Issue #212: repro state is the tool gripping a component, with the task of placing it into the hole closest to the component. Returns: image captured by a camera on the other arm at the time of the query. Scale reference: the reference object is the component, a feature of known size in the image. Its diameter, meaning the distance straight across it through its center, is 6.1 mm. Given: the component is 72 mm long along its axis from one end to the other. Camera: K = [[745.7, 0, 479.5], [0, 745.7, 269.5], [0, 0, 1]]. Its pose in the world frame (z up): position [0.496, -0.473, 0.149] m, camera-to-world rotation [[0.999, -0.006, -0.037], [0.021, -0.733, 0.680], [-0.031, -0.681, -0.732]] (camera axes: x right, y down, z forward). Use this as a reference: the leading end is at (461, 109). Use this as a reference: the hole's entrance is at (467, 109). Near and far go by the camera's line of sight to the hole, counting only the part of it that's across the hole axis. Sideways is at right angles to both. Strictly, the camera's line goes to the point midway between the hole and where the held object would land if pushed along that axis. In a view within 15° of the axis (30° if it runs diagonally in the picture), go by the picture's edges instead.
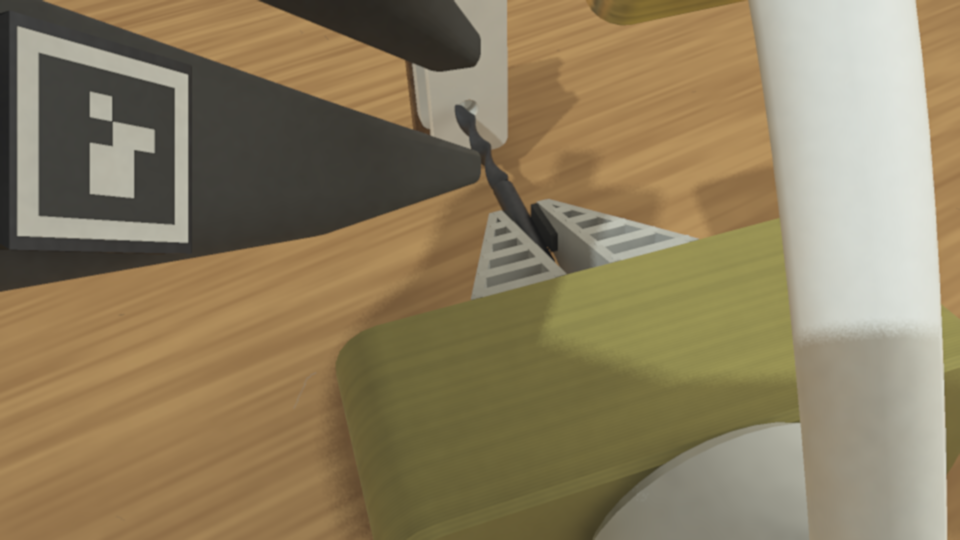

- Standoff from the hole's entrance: 2.2 mm
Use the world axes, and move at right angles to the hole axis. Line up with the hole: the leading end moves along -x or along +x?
+x
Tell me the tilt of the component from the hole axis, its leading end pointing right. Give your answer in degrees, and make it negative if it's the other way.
0
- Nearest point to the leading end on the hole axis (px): (469, 113)
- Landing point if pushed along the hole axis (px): (459, 106)
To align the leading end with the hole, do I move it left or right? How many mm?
Right, 1.8 mm
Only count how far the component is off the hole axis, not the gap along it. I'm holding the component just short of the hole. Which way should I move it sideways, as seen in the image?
Right.
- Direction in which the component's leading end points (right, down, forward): [-0.31, -0.69, 0.65]
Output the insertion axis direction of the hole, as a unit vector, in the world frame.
[-0.33, 0.94, 0.00]
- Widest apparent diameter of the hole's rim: 20 px
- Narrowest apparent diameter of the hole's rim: 16 px
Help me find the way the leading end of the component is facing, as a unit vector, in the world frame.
[-0.33, 0.94, 0.00]
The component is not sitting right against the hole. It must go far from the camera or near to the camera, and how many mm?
Far from the camera, by 2.9 mm.
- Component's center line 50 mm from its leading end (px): (514, 210)
